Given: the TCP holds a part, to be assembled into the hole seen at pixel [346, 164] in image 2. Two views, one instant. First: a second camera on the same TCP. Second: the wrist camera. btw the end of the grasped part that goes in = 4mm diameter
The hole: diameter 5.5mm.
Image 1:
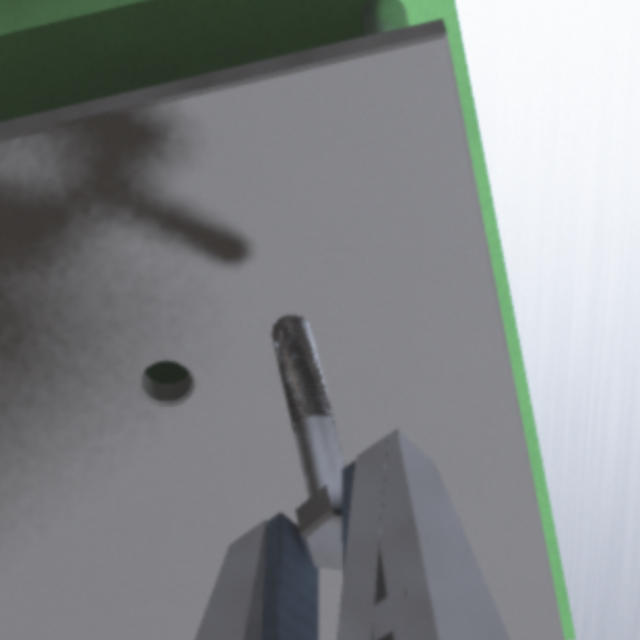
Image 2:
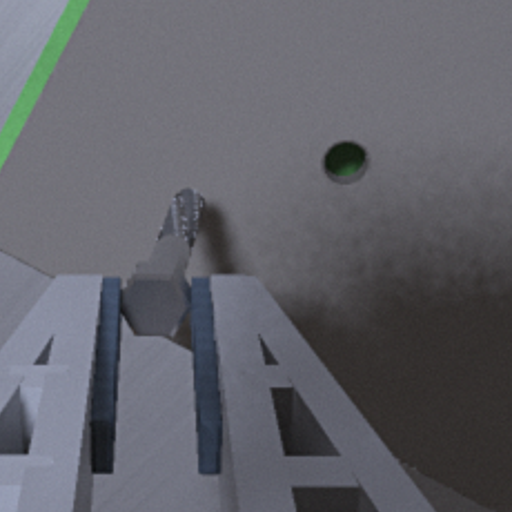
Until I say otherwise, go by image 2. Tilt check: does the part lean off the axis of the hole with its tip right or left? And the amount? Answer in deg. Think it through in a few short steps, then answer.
Tip at (189, 204)
30 mm back along its center line: (156, 295)
If it were straight, that would be at (179, 310)
The difference has a component of 20.9 px left
At about 10.5 px/mm, that's 20.9 / 10.5 = 2.0 mm
Its back end leans asin(2.0 / 30) = 4° that way, so its tip points right
Answer: Right, 4°
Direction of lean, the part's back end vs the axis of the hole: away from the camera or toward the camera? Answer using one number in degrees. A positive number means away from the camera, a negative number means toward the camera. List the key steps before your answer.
Tip at (189, 204)
30 mm back along its center line: (156, 295)
If it were straight, that would be at (179, 310)
The difference has a component of 16.6 px toward the camera
At about 9.64 px/mm, that's 16.6 / 9.64 = 1.7 mm
Its back end leans asin(1.7 / 30) = 3° that way, so its tip points away from the camera
Answer: -3
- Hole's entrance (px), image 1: (166, 383)
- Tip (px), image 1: (290, 330)
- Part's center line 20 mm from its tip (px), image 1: (319, 450)
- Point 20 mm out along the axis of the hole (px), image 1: (162, 499)
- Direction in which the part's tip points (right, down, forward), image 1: [-0.15, -0.55, 0.82]
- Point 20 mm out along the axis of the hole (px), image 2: (361, 221)
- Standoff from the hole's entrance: 11.3 mm
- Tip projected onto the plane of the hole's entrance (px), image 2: (191, 173)
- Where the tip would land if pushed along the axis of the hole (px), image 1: (285, 270)
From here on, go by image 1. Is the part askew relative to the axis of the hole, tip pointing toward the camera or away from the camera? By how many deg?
Away, 1°
